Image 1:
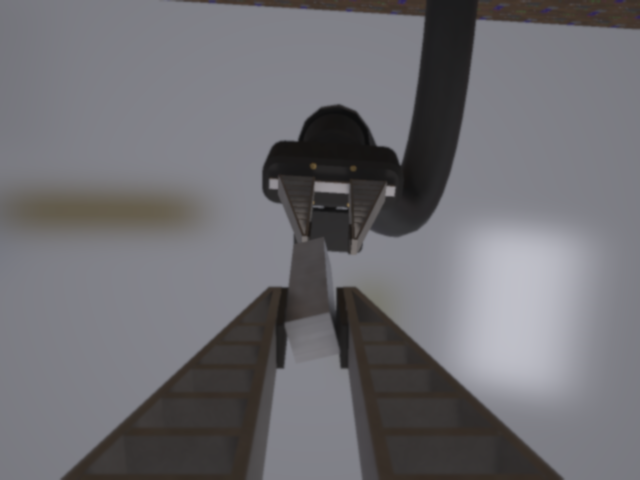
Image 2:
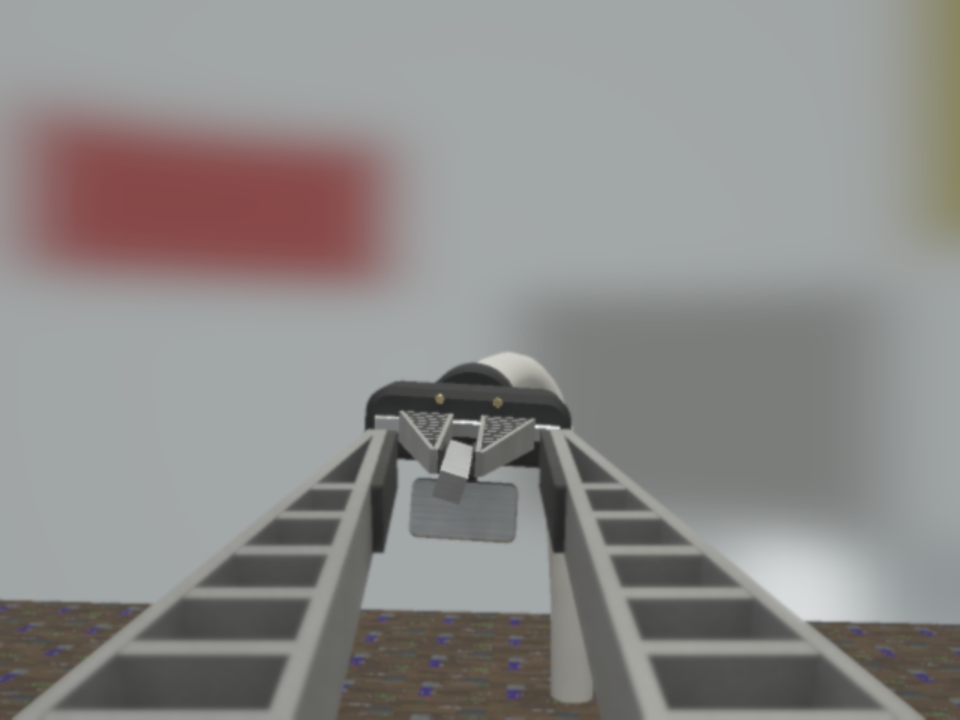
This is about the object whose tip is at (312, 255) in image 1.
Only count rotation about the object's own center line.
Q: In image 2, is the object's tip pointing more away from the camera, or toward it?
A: toward
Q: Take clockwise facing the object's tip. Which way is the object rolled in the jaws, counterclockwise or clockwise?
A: clockwise
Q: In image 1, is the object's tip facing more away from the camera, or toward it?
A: away
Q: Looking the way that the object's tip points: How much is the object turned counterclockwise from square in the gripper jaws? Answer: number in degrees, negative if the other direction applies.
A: 14
